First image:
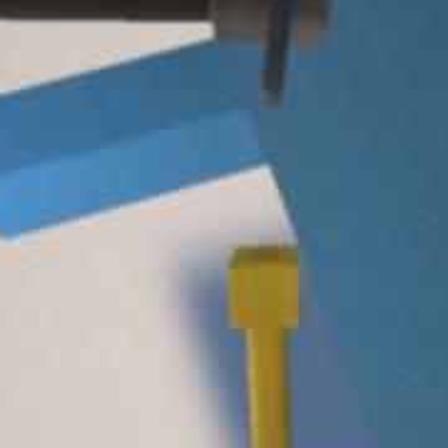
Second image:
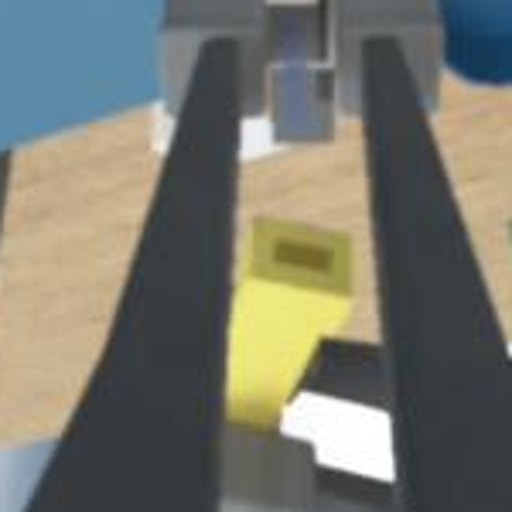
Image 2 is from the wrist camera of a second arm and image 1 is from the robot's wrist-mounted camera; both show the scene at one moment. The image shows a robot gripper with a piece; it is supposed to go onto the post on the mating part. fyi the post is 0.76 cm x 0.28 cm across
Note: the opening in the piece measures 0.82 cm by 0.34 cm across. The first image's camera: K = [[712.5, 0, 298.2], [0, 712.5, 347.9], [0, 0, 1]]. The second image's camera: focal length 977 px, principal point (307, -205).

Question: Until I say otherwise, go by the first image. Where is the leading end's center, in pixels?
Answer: (264, 254)

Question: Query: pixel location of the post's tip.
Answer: (270, 99)

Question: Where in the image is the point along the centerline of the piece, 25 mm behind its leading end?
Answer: (272, 418)

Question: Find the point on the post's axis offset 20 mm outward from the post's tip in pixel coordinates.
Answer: (253, 244)

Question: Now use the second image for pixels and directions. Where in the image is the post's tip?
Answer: (302, 140)

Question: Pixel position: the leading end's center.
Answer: (303, 255)

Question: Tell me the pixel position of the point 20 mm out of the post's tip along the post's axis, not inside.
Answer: (304, 260)

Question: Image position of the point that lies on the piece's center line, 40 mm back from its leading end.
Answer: (238, 402)

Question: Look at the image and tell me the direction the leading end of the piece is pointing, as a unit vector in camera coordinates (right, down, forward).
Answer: [0.26, -0.81, -0.52]

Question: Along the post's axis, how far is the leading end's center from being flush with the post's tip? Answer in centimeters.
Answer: 2.12 cm

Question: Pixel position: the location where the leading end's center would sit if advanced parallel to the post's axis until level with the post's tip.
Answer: (302, 130)

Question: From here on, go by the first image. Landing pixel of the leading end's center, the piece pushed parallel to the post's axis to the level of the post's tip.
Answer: (283, 101)

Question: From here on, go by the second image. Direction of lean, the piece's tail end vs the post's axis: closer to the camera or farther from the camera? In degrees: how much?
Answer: farther, 10 degrees

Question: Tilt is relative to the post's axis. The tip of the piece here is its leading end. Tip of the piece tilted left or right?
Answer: Right

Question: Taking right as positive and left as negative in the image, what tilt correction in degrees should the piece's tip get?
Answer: -15°

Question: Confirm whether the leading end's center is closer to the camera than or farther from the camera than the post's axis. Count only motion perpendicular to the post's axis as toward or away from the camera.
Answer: farther

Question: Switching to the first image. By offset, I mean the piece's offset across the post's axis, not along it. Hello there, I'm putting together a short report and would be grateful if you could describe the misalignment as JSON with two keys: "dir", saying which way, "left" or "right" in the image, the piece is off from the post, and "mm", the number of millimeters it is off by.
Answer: {"dir": "right", "mm": 1.7}

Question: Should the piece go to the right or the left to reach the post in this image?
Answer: The left

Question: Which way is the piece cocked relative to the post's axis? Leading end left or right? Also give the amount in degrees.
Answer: left, 9 degrees

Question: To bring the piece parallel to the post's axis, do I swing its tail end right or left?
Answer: left

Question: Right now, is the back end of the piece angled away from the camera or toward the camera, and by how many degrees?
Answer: Away from the camera, 15 degrees

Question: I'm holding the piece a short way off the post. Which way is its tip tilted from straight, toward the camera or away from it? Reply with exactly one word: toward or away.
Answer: toward
